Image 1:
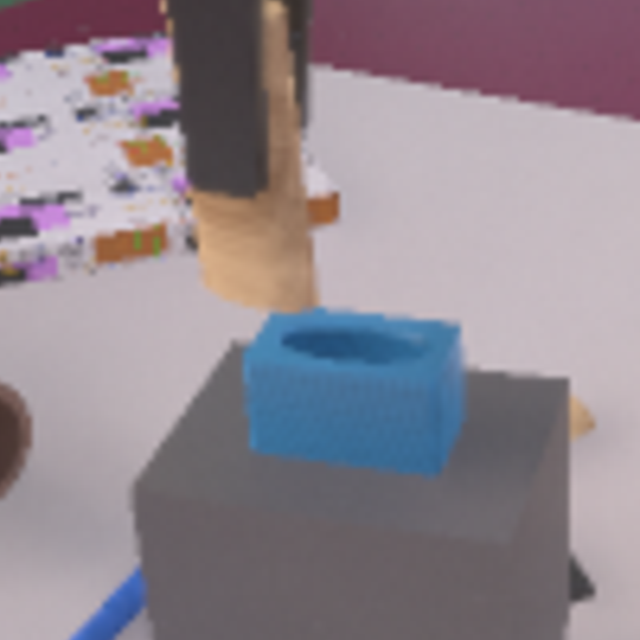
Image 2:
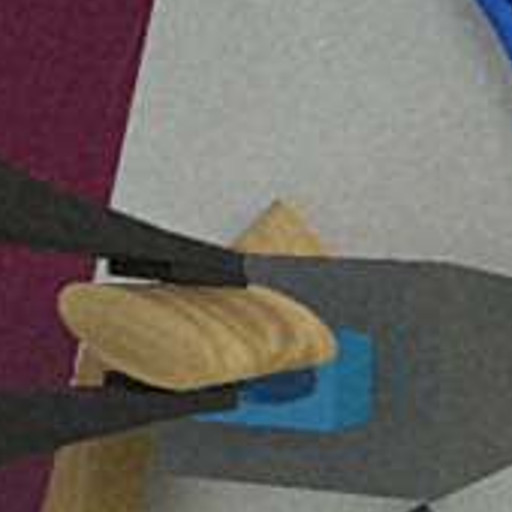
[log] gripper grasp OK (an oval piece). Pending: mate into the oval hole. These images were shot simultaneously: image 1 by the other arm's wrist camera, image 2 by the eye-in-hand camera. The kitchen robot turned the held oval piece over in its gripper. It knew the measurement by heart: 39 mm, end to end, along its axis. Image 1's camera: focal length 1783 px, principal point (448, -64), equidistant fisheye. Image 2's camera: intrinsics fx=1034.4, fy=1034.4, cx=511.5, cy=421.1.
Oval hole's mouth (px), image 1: (353, 341)
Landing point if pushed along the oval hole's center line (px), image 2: (311, 324)
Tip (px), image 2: (277, 323)
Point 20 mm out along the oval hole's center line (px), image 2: (186, 381)
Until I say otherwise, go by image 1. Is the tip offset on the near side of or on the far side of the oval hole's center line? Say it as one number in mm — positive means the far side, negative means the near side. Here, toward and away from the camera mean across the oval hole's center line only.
-4.9
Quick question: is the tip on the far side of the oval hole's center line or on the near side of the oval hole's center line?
Near side
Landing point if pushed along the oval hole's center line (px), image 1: (266, 365)
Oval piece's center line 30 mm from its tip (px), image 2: (174, 332)
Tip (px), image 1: (260, 291)
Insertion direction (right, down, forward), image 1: [0.03, 0.95, 0.30]
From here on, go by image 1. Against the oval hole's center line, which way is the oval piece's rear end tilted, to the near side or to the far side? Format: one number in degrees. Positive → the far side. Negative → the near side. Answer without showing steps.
4
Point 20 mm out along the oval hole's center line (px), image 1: (345, 208)
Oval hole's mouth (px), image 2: (255, 376)
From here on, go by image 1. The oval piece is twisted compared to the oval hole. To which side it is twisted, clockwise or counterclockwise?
Clockwise
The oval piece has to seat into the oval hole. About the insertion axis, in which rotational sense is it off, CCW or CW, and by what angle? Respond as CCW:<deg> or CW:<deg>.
CW:24
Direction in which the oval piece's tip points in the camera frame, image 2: [0.18, -0.13, 0.97]
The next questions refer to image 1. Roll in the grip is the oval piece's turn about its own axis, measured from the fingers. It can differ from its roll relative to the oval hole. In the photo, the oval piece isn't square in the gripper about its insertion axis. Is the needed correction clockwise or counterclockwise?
Counterclockwise
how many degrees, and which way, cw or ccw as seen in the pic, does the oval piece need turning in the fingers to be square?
24° ccw
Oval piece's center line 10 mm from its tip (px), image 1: (250, 220)
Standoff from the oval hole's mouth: 11.3 mm
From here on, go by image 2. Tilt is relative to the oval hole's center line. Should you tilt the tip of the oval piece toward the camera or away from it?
toward
